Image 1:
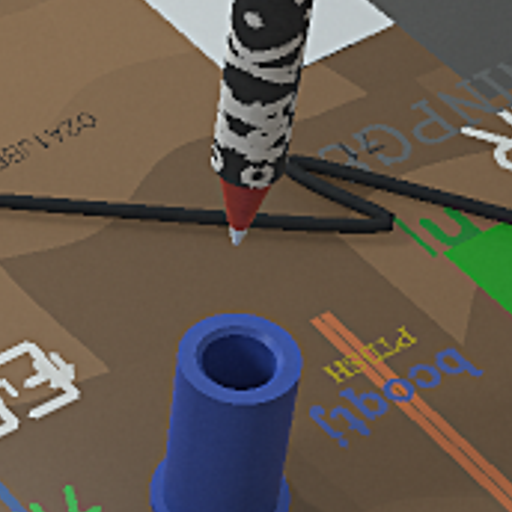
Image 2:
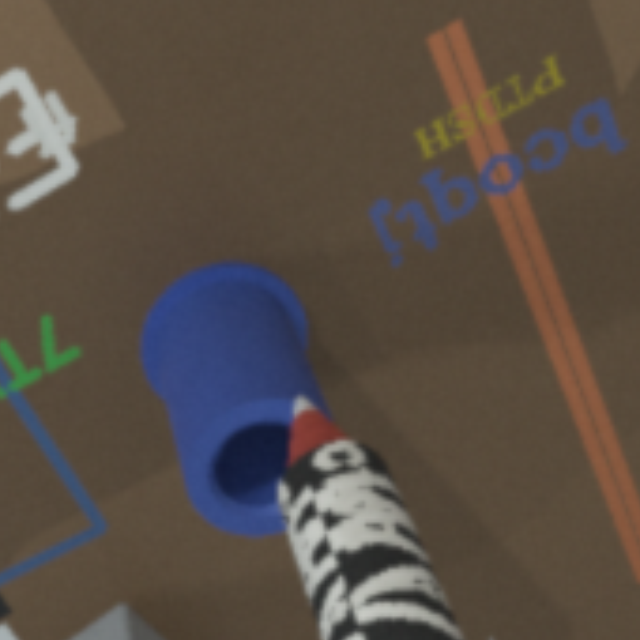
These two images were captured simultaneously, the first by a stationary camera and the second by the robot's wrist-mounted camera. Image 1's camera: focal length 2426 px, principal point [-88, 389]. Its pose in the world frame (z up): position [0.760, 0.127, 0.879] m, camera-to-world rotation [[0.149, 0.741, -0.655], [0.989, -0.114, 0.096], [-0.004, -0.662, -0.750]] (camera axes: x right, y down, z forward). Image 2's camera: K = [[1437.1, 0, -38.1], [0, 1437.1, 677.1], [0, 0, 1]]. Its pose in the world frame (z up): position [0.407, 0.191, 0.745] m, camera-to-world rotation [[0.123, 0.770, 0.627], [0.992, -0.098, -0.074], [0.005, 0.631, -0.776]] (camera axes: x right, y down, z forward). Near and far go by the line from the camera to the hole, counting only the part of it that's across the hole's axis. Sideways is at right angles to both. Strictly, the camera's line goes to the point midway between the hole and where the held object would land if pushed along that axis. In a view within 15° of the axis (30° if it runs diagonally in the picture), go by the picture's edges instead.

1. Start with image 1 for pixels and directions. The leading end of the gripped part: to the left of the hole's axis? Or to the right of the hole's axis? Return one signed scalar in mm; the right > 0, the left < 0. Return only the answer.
-3.1
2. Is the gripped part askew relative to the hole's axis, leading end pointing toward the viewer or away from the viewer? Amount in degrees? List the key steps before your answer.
If it were straight, the gripped part would be seen about 45° from end-on
It's seen about 44° from end-on
Its tail end leans 45 - 44 = 1° toward the viewer, so its leading end points away from the viewer
Final answer: Away, 1°
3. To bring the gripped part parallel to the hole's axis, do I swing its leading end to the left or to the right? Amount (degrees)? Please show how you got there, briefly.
Leading end at [236, 242]
30 mm back along its center line: [256, 108]
If it were straight, that would be at [255, 105]
The difference has a component of 2.0 px to the right
At about 6.54 px/mm, that's 2.0 / 6.54 = 0.3 mm
Its tail end leans asin(0.3 / 30) = 1° that way, so its leading end points to the left
Final answer: Right, 1°
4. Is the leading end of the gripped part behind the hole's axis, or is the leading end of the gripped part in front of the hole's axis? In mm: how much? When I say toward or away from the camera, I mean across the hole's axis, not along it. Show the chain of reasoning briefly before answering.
Image 1: leading end at [236, 242], hole at [239, 358]
Image 2: leading end at [300, 401], hole at [264, 469]
Let g be the gap along the axis, d the offset away from image 1's camera, and s the offset to the right in image 1
s ≈ -3.1 mm
In image 1 it looks 18.7 mm out along the axis: 0.68 g + 0.73 d = 18.7
In image 2 it looks -6.1 mm out along the axis: 0.54 g - 0.69 d + 0.48 s = -6.1
Solving: g = 11.0 mm, d = 15.3 mm
Final answer: Behind, 15.3 mm
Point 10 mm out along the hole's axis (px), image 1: [245, 316]
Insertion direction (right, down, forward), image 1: [0.00, 0.66, 0.75]
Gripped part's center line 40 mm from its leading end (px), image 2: [381, 616]
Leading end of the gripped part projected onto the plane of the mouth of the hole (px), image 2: [283, 357]
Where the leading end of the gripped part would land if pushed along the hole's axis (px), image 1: [230, 289]
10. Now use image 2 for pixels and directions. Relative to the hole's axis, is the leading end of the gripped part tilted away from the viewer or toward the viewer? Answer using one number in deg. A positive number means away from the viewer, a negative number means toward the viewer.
-1
